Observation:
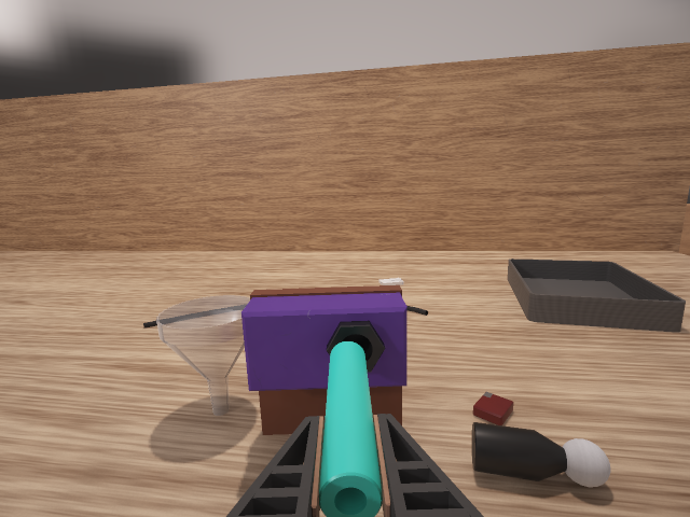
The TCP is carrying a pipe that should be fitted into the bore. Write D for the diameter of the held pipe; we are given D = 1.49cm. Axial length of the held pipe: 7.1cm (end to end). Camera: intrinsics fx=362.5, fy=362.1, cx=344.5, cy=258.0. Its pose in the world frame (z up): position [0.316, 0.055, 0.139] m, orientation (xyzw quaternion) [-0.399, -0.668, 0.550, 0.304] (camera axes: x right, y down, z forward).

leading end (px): (347, 357)
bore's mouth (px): (355, 349)
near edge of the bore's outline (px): (354, 334)
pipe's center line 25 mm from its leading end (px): (348, 390)
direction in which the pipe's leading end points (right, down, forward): [0.00, -0.20, 0.98]
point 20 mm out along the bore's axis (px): (357, 372)
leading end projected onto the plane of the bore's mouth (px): (347, 347)
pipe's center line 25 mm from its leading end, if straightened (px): (348, 391)
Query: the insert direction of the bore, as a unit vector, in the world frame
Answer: [-0.86, -0.50, 0.00]
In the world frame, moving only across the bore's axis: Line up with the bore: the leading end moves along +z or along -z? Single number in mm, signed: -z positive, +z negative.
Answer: +1.4
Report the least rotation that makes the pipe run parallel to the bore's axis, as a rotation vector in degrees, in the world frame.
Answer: [0, 0, 0]
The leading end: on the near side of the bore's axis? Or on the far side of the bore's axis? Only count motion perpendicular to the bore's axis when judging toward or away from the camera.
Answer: near side
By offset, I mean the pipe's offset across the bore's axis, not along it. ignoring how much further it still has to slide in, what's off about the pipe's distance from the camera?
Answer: it's too close
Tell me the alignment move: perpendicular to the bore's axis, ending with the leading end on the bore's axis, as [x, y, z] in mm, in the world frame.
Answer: [-1.9, 3.3, -1.4]
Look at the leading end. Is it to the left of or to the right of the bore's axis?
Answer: left
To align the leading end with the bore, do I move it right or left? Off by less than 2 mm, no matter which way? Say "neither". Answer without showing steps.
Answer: right
